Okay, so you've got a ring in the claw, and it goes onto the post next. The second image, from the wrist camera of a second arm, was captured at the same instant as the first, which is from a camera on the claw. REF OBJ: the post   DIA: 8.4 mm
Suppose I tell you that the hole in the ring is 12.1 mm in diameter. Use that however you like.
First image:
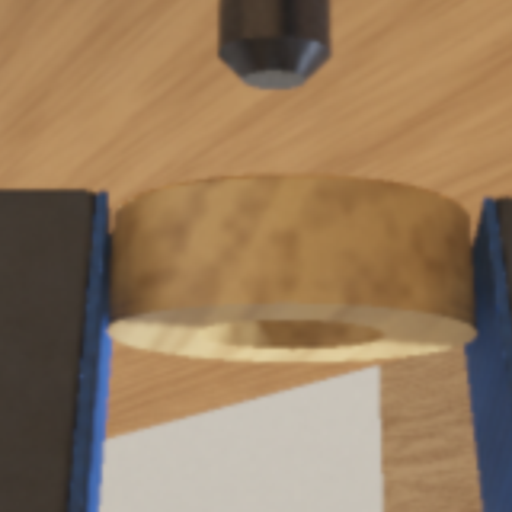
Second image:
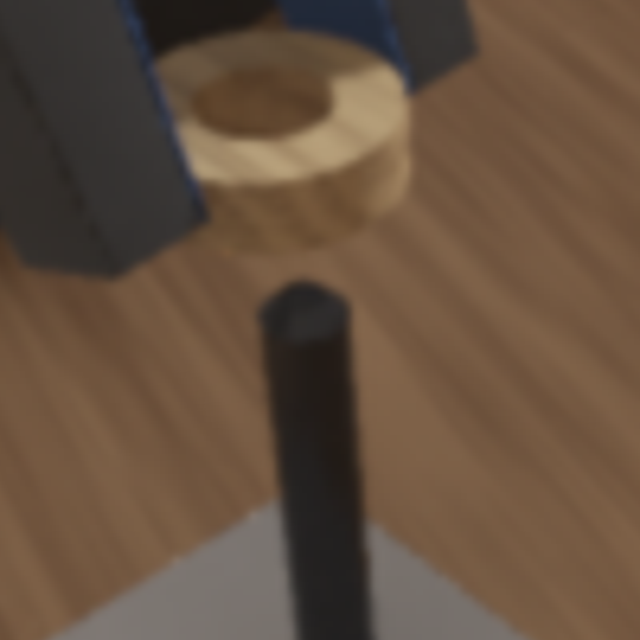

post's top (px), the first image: [274, 80]
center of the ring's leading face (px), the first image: [291, 217]
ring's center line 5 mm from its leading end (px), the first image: [291, 295]
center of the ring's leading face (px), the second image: [271, 177]
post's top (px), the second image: [302, 294]
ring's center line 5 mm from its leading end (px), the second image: [265, 127]
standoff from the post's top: 10.5 mm
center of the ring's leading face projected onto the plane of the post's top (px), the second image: [281, 274]
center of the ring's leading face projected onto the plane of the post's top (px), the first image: [290, 65]

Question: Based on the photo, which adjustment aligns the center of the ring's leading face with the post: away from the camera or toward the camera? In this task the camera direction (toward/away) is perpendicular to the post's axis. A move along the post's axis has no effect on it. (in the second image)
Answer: toward

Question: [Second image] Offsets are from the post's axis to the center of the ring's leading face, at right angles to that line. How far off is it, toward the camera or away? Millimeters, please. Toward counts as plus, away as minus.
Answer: -3.3 mm

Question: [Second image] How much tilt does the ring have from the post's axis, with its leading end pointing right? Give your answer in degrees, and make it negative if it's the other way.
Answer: 0

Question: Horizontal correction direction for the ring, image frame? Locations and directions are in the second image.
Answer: right

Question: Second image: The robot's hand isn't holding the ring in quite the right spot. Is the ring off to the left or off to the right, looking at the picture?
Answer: It's off to the left.

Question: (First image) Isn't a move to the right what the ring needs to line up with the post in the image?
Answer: No

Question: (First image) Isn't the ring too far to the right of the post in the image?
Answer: Yes
